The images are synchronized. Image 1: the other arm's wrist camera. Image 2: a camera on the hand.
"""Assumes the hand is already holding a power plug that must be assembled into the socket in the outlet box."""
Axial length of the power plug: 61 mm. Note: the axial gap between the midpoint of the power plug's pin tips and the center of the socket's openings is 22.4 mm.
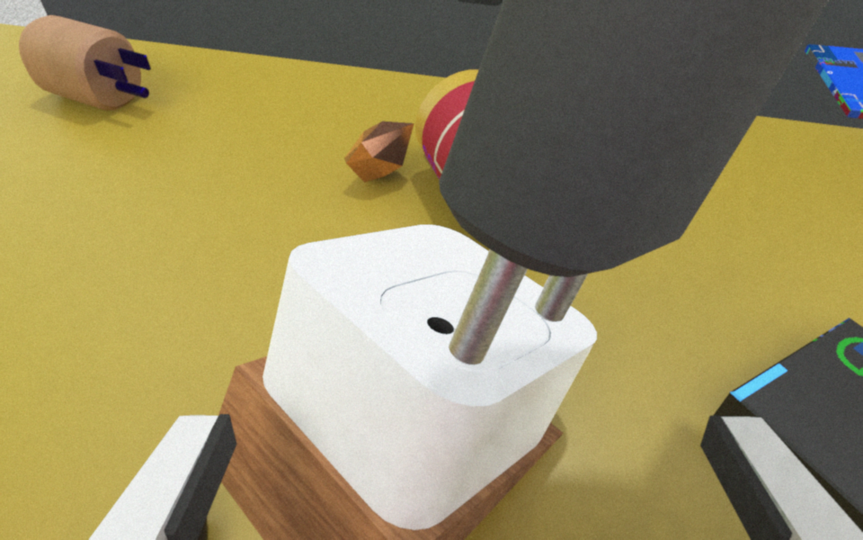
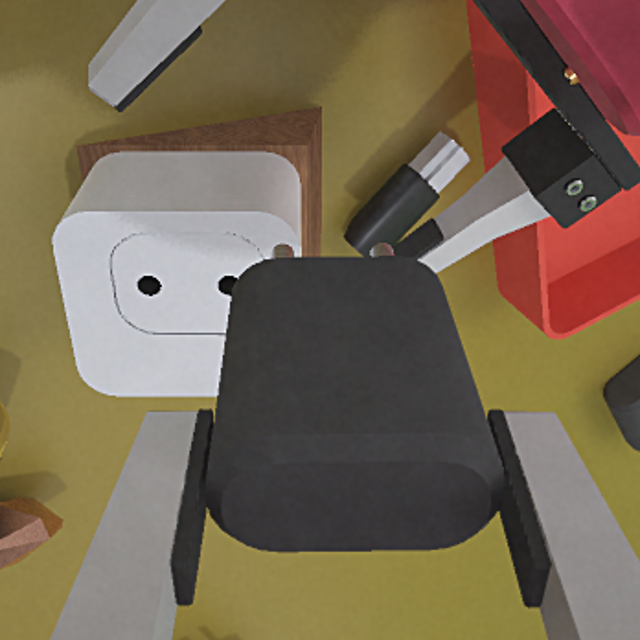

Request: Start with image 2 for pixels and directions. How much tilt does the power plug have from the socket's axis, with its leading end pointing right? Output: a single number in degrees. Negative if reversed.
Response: -1
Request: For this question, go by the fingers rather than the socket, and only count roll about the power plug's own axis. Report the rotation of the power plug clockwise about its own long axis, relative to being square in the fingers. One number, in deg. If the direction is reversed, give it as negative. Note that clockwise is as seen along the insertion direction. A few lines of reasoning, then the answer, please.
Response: Across its leading end, its midline runs from (272, 252) to (392, 251)
Square in the fingers, that would run from (272, 252) to (392, 251)
So it's rolled about 0°
Answer: 0
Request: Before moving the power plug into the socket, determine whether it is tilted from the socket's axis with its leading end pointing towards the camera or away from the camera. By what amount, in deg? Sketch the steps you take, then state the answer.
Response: Leading end at (332, 251)
50 mm back along its center line: (349, 441)
If it were straight, that would be at (341, 450)
The difference has a component of 9.8 px towards the camera
At about 5.52 px/mm, that's 9.8 / 5.52 = 1.8 mm
Its tail end leans asin(1.8 / 50) = 2° that way, so its leading end points away from the camera
Answer: 2° away
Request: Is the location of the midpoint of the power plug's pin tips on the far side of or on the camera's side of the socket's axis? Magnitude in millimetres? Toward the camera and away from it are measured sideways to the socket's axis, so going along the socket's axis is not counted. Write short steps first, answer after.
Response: Image 2: leading end at (332, 251), socket at (189, 285)
Image 1: leading end at (510, 332), socket at (469, 314)
Let g be the gap along the axis, d the offset away from image 2's camera, and s the offset to the right in image 2
s ≈ 29.1 mm
In image 2 it looks -12.6 mm out along the axis: 0.58 g + 0.8 d - 0.12 s = -12.6
In image 1 it looks -0.1 mm out along the axis: 0.87 g + 0.29 d - 0.4 s = -0.1
Solving: g = 22.5 mm, d = -27.7 mm
Answer: 27.7 mm to the camera's side
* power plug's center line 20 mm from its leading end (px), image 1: (579, 193)
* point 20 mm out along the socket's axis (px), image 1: (503, 231)
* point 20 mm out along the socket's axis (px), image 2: (175, 339)
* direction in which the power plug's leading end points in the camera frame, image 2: [-0.01, -0.46, 0.89]
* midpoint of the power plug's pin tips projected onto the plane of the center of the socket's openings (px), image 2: (329, 197)
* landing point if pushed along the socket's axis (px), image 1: (453, 454)
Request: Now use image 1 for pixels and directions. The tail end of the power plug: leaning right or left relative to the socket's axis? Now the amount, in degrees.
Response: 1° right
